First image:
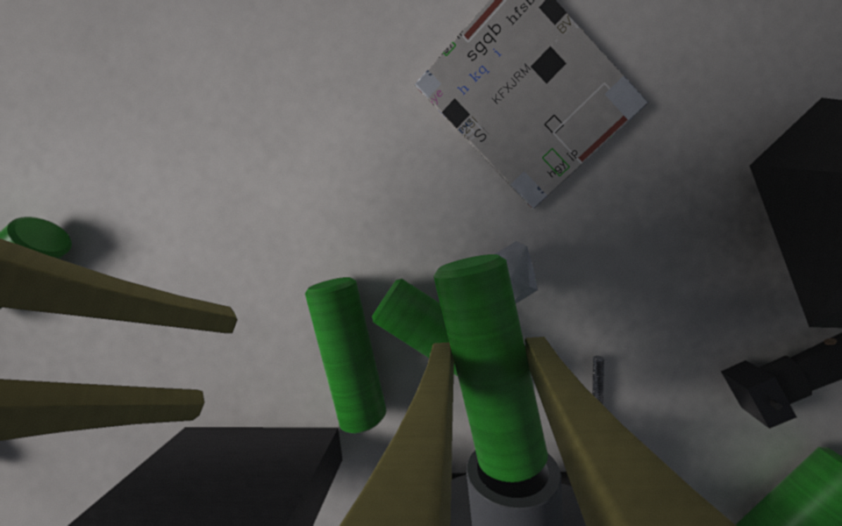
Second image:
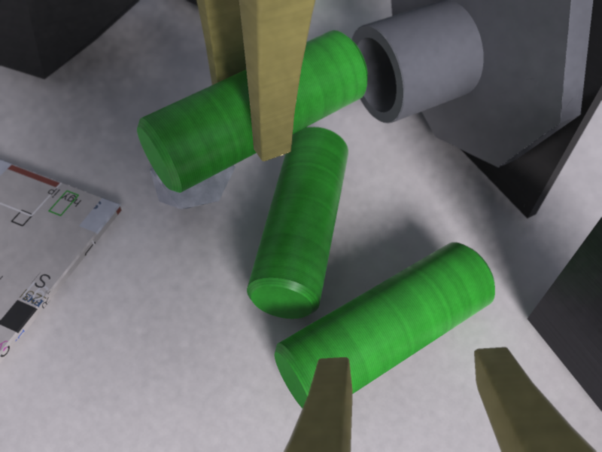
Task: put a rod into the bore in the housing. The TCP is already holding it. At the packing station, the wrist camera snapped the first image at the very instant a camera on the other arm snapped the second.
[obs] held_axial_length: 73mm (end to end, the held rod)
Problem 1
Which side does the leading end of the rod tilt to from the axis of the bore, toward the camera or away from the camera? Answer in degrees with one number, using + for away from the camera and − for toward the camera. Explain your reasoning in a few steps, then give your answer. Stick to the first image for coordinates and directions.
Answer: If it were straight, the rod would be seen about 50° from end-on
It's seen about 52° from end-on
Its rear end leans 52 - 50 = 2° away from the camera, so its leading end points toward the camera
Answer: -2

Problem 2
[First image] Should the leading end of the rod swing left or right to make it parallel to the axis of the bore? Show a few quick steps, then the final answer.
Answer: Leading end at (513, 459)
50 mm back along its center line: (482, 326)
If it were straight, that would be at (502, 326)
The difference has a component of 20.1 px left
At about 3.06 px/mm, that's 20.1 / 3.06 = 6.6 mm
Its rear end leans asin(6.6 / 50) = 8° that way, so its leading end points right
Answer: left

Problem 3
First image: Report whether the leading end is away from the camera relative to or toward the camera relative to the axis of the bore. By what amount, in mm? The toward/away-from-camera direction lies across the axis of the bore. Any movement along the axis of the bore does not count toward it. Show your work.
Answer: The first image: leading end at (513, 459), bore at (512, 468)
The second image: leading end at (348, 63), bore at (374, 75)
Let g be the gap along the axis, d the offset away from the first image's camera, and s the offset to the right in the first image
s ≈ 0.7 mm
In the first image it looks 2.8 mm out along the axis: 0.75 g + 0.66 d = 2.8
In the second image it looks -6.6 mm across the axis (down is positive): 0.64 d - 0.76 s = -6.6
Solving: g = 12.1 mm, d = -9.5 mm
Answer: toward, 9.5 mm

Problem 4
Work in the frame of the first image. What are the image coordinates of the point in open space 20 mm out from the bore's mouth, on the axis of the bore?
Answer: (508, 422)

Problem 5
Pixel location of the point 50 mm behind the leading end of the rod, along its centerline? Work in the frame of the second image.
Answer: (220, 126)

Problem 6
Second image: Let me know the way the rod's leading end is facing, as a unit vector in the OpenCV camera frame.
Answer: [0.81, -0.48, 0.33]

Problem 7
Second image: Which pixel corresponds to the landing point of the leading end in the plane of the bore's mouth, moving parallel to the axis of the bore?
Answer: (378, 53)

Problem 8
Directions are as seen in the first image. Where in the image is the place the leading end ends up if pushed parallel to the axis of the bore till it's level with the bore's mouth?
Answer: (515, 488)
